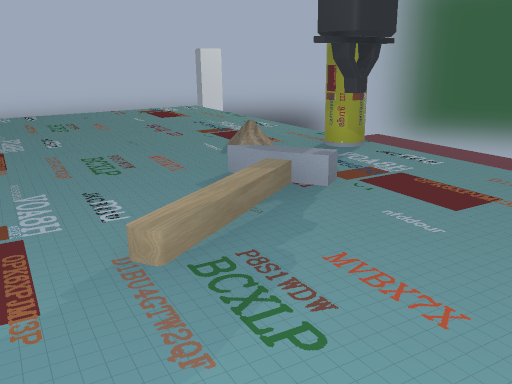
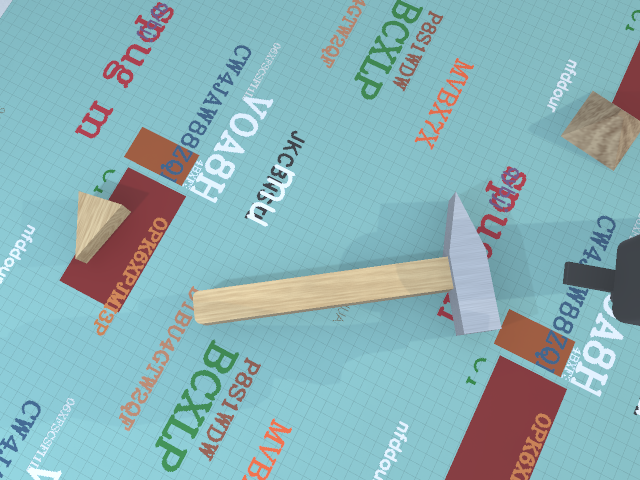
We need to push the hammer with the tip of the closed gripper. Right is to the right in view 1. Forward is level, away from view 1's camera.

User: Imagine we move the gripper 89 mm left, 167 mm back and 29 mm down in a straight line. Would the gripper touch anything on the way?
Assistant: No
